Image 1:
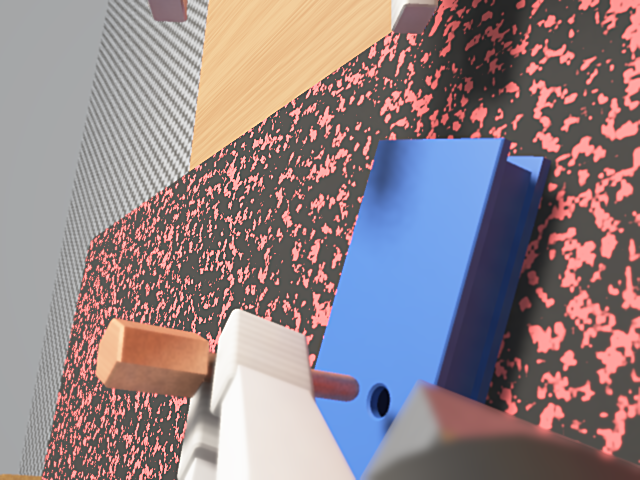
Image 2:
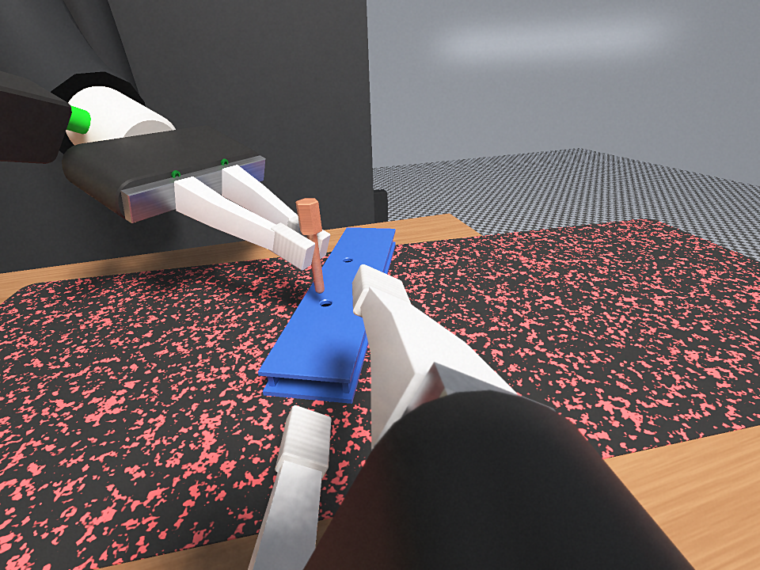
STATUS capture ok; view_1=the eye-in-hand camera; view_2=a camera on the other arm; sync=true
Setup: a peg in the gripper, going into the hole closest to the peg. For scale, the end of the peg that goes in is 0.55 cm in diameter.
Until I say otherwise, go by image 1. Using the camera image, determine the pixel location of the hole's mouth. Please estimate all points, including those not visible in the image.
[378, 401]
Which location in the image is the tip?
[356, 390]
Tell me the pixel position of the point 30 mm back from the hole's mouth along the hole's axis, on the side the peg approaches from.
[262, 382]
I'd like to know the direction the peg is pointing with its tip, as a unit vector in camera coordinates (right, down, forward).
[0.80, 0.24, 0.54]
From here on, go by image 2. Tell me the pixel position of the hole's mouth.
[325, 302]
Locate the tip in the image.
[320, 292]
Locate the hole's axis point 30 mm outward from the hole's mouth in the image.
[320, 257]
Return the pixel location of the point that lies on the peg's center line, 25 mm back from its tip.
[314, 254]
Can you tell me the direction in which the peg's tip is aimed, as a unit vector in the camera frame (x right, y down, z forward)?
[0.05, 0.87, 0.48]
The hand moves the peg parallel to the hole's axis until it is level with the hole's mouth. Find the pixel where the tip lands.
[321, 304]
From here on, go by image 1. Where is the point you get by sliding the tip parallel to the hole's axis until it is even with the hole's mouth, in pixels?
[385, 394]
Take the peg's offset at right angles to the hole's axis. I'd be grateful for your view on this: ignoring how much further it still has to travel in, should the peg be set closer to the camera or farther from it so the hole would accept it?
farther
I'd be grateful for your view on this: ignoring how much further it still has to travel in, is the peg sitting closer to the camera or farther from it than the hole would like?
closer
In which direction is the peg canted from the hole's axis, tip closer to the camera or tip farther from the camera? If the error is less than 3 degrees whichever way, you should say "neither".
neither
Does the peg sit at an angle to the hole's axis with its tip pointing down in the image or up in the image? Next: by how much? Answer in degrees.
1 degree up
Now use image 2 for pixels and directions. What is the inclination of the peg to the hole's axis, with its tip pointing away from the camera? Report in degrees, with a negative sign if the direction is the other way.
-1
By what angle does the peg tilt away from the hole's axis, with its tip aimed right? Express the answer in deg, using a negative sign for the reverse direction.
+1
